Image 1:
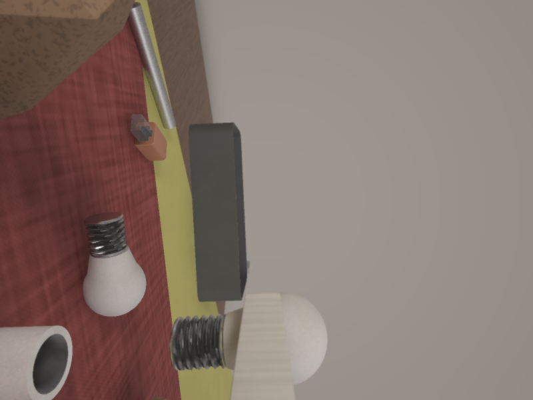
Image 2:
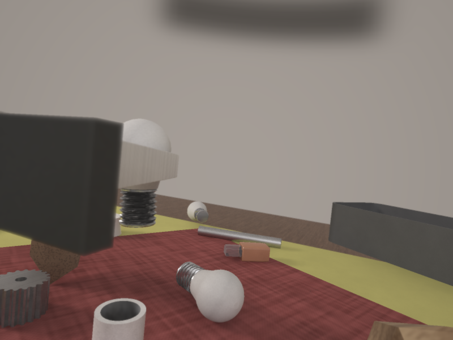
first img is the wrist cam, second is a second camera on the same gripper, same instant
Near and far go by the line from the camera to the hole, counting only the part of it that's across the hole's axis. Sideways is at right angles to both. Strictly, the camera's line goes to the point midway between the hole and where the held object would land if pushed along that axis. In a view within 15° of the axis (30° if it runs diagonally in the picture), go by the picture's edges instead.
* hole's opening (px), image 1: [51, 363]
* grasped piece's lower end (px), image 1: [177, 343]
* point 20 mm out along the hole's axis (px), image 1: [113, 361]
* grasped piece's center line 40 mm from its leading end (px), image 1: [298, 335]
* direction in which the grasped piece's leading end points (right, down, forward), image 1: [-0.99, 0.08, 0.06]
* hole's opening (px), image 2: [120, 310]
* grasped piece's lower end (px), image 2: [137, 224]
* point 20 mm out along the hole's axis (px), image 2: [124, 267]
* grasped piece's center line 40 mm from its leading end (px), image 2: [141, 138]
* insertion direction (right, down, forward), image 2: [-0.10, 0.99, 0.04]
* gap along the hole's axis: 39.1 mm
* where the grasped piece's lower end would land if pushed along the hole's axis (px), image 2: [130, 305]
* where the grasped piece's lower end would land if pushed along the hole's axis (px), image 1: [60, 346]
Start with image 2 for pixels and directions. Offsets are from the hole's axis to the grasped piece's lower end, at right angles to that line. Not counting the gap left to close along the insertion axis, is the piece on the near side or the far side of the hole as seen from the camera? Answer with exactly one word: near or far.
far
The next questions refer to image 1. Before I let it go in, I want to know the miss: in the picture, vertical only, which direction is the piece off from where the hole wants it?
Up
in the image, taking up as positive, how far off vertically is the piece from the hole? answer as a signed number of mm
+4.8 mm
